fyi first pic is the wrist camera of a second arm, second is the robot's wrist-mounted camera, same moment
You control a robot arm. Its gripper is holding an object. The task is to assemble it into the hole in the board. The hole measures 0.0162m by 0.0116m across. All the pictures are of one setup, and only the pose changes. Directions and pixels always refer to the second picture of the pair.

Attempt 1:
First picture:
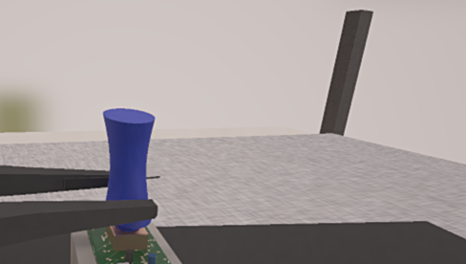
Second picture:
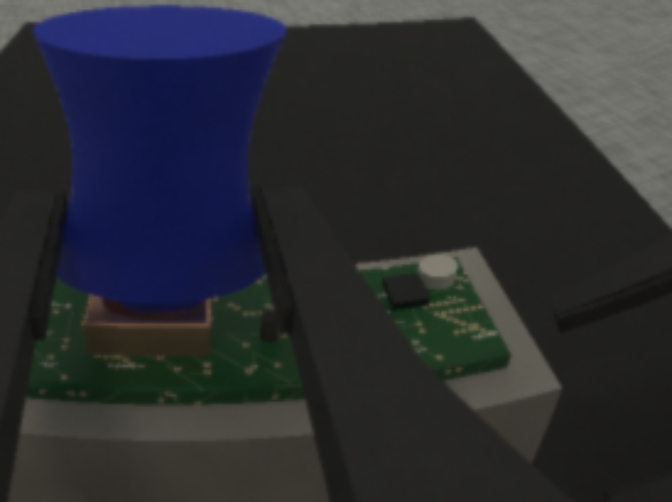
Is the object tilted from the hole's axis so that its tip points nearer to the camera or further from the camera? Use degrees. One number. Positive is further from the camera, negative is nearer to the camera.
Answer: 2.8
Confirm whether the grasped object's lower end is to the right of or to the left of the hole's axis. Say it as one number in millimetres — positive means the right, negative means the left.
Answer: 2.0
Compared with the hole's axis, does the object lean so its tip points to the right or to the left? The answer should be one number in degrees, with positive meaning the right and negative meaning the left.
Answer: -1.0
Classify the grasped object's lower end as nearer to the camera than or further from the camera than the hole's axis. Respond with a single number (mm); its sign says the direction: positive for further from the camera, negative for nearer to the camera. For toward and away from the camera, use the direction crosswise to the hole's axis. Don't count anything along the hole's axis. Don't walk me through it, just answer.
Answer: -0.4
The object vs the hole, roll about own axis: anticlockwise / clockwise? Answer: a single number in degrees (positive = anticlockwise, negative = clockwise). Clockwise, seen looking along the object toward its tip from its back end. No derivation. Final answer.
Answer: 2.6

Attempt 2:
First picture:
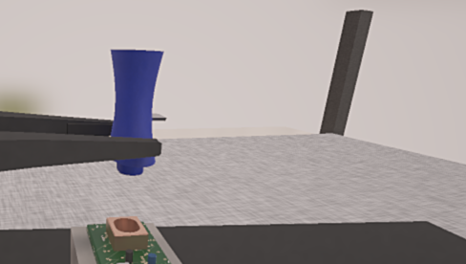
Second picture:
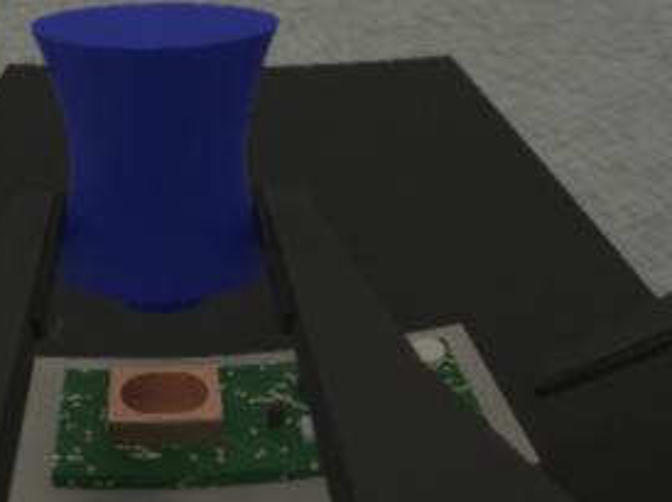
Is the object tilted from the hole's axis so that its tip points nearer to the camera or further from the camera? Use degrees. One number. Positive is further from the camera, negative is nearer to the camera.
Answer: 0.0
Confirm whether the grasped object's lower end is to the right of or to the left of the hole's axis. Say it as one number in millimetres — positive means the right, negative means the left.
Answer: 0.0
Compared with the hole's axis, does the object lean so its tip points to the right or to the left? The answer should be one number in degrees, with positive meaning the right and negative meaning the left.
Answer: 0.0
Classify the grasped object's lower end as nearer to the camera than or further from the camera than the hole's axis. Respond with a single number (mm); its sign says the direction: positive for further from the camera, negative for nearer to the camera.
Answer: 0.0
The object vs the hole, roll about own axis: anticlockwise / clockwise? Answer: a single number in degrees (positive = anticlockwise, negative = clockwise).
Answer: 0.0

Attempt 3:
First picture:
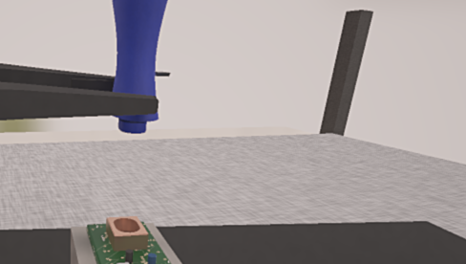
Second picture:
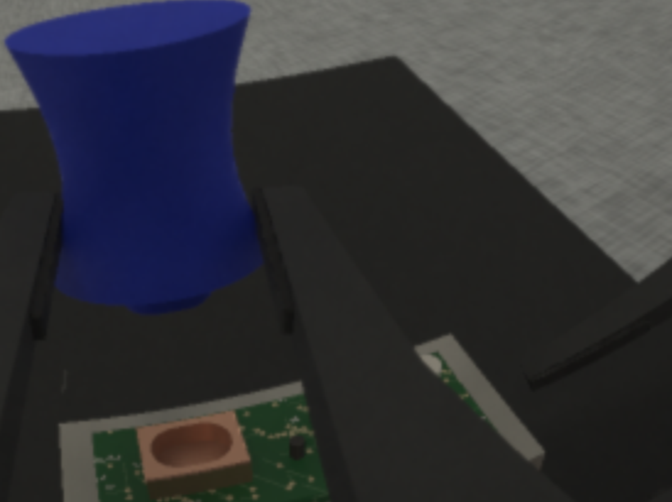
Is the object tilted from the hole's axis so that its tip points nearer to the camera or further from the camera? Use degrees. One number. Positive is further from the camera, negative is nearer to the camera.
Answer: 0.0
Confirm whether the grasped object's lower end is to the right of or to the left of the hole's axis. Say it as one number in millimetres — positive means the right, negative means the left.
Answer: 0.0
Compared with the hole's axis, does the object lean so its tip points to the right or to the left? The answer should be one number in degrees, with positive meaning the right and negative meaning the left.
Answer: 0.0
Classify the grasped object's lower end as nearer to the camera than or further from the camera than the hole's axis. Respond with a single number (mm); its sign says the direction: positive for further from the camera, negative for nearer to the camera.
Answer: 0.0
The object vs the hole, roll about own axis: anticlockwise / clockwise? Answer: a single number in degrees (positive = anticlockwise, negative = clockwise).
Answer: 0.0
